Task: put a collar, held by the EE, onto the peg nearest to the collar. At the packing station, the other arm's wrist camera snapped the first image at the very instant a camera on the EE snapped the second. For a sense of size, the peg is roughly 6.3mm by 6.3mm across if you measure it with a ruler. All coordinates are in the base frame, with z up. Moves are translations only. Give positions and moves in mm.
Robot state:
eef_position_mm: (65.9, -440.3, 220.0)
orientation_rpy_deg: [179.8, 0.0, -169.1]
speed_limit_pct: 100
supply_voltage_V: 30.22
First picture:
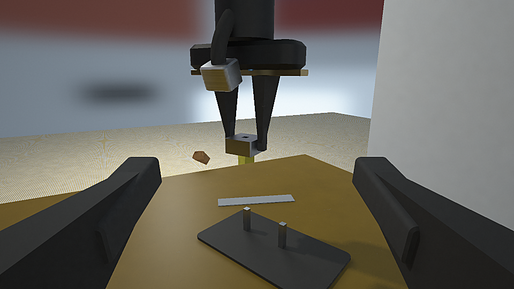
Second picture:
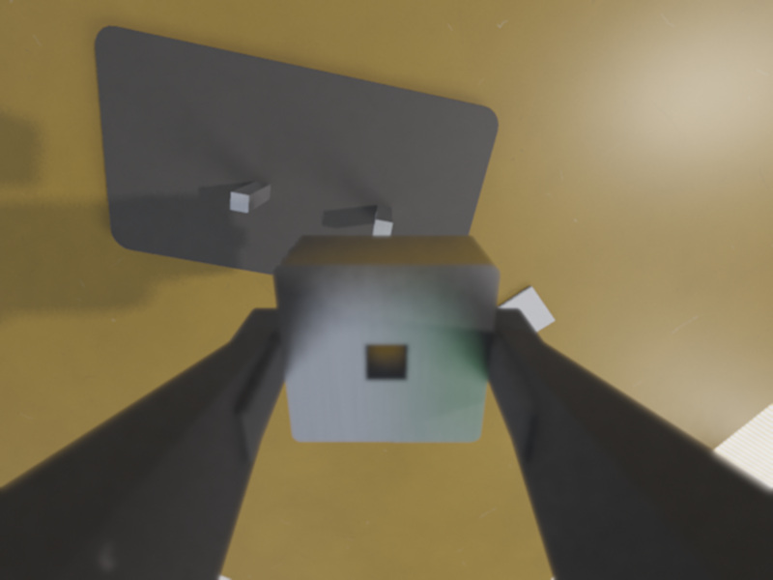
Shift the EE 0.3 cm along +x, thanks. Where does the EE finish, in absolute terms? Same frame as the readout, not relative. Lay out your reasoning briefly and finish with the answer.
Now at (65.9, -440.3, 220.0)
Move by (3.0, 0.0, 0.0)
x: 65.9 + 3.0 = 68.9
y: -440.3 + 0.0 = -440.3
z: 220.0 + 0.0 = 220.0
Answer: (68.9, -440.3, 220.0)
